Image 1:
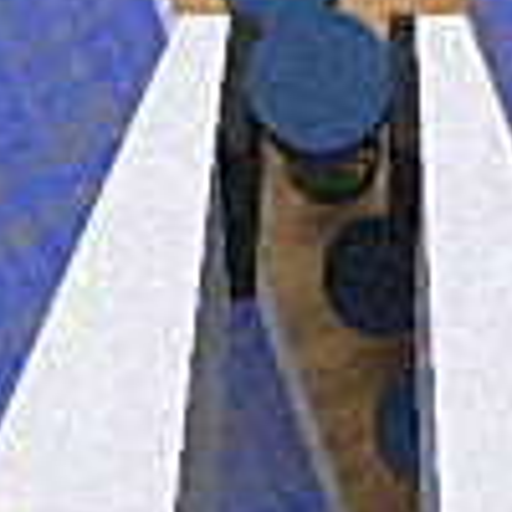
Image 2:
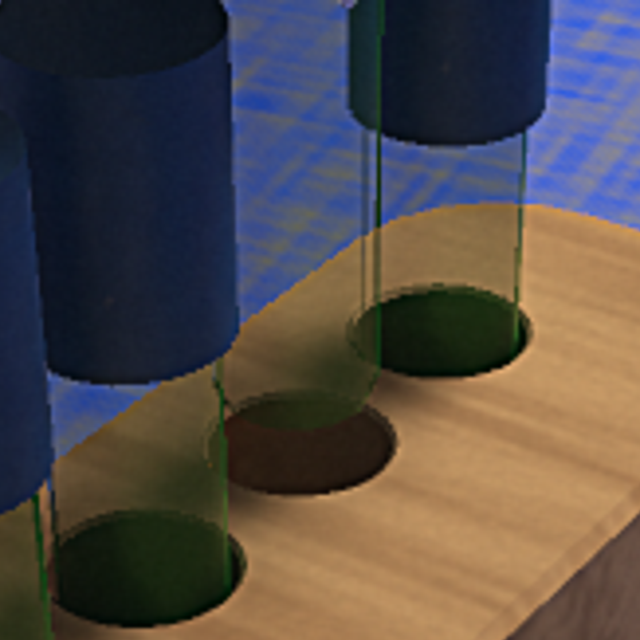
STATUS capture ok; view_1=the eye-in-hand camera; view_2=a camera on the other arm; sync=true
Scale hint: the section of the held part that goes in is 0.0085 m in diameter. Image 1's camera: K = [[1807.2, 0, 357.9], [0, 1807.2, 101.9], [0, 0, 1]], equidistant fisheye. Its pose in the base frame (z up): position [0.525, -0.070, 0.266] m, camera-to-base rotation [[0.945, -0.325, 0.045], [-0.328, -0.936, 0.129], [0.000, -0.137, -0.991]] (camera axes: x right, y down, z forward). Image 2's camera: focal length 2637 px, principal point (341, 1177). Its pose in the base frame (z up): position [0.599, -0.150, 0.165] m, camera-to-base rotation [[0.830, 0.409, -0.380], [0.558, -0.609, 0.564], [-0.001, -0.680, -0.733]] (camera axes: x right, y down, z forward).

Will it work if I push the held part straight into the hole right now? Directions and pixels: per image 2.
Yes. It's lined up and straight, so slide it straight in.
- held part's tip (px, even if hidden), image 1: (329, 152)
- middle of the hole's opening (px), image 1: (333, 155)
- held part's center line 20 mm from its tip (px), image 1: (326, 126)
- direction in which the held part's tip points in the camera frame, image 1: [0.00, 0.14, 0.99]
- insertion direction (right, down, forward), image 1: [0.00, 0.14, 0.99]
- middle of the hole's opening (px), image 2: (299, 441)
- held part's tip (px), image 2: (295, 389)
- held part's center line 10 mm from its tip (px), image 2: (292, 204)
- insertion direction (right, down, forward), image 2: [0.00, 0.68, 0.73]
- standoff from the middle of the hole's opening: 3 mm
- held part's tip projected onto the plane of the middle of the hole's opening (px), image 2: (295, 438)
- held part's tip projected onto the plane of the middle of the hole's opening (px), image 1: (330, 155)
